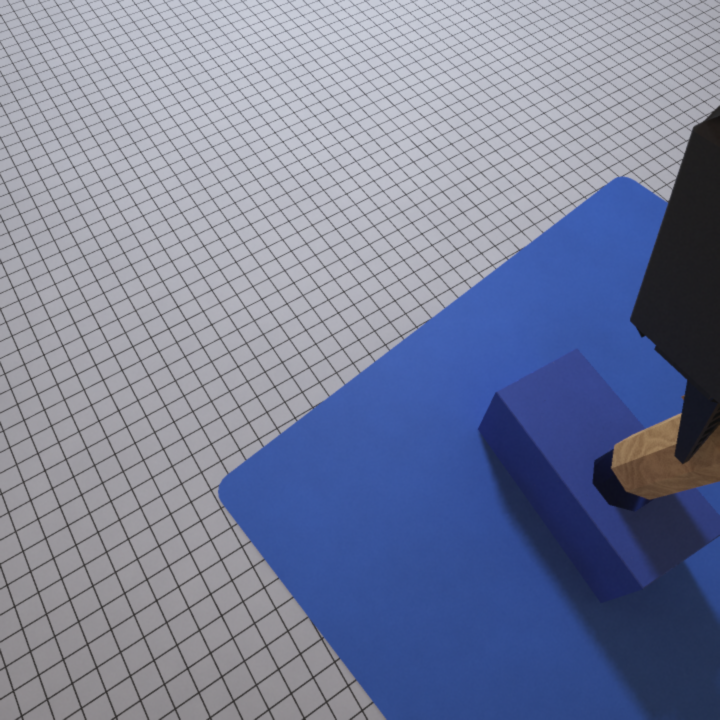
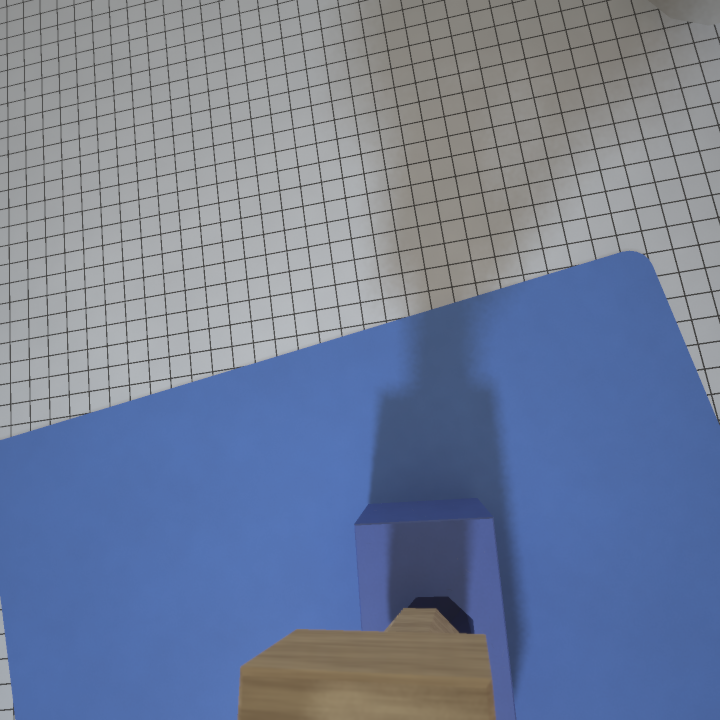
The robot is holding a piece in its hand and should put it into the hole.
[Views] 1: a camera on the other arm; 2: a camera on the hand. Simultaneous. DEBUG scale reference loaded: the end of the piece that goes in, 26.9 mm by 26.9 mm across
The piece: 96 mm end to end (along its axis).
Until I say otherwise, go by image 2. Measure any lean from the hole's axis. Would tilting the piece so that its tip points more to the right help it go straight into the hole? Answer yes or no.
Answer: no
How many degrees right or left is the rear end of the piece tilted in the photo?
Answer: 5° left.
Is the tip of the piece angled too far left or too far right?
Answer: Too far right
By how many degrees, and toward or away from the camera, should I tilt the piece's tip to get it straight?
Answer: 10 degrees, toward the camera.
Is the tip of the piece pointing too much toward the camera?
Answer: No
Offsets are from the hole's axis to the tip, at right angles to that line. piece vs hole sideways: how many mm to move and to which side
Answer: 4.7 mm, right
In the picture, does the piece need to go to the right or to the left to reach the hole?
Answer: It needs to go to the right.
